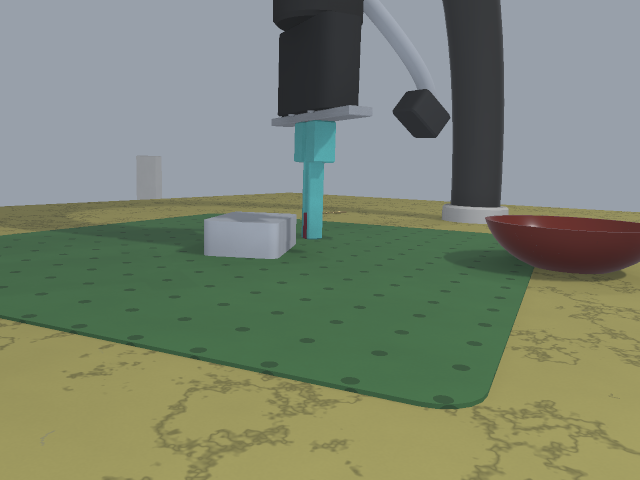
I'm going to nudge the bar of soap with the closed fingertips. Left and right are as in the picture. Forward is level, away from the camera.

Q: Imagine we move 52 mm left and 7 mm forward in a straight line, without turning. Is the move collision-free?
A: No
